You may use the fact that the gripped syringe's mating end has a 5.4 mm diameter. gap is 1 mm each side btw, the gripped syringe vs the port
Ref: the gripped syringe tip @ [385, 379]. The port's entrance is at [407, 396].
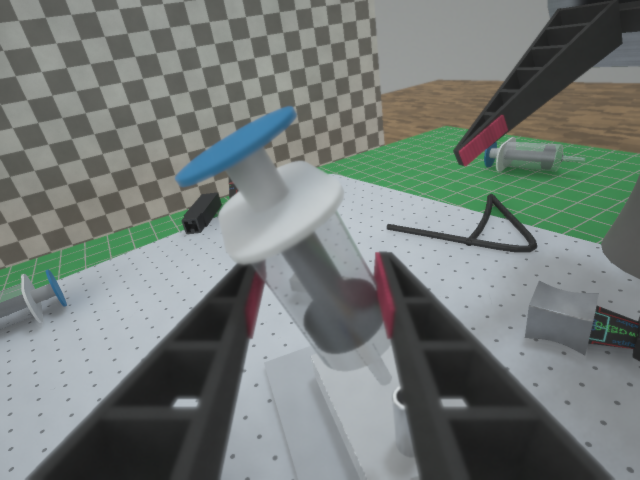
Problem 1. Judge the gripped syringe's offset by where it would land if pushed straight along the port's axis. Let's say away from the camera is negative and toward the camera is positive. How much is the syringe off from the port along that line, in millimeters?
+2 mm
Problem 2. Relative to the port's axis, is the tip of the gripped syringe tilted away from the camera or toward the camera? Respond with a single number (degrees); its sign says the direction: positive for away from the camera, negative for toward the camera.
3
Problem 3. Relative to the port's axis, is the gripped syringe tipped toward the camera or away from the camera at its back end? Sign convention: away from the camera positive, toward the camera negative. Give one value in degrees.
-3
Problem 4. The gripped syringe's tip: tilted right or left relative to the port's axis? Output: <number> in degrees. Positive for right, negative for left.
19
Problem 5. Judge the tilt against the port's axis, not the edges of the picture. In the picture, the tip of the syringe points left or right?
right
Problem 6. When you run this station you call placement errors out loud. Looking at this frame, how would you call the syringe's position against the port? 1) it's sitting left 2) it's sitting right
1
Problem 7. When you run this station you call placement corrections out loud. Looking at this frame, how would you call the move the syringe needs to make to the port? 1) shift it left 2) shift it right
2
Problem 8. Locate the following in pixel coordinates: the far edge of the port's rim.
[406, 386]
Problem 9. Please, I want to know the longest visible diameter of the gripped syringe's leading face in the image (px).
14
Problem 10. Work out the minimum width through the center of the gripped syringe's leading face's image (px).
11
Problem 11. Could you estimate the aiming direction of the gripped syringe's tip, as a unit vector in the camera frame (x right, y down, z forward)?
[0.46, 0.77, 0.44]
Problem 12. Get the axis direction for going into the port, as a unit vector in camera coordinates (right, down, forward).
[0.15, 0.87, 0.47]
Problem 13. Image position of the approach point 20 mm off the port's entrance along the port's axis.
[404, 349]
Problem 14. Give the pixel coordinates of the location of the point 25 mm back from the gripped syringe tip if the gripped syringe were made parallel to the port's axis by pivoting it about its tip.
[378, 313]
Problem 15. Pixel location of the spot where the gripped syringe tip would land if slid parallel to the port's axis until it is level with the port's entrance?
[387, 401]
